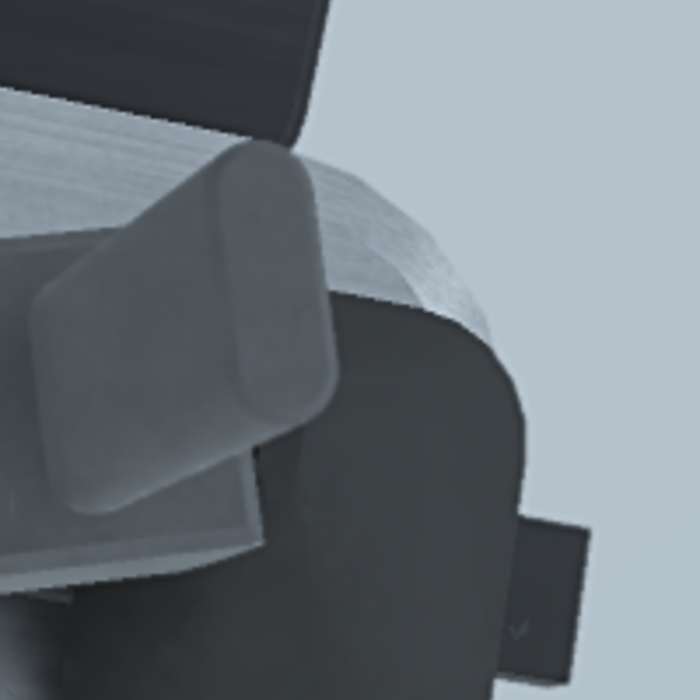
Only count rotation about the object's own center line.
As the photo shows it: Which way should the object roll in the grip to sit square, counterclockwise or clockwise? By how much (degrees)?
clockwise, 17 degrees

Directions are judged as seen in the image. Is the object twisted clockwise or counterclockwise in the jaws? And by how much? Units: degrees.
counterclockwise, 17 degrees
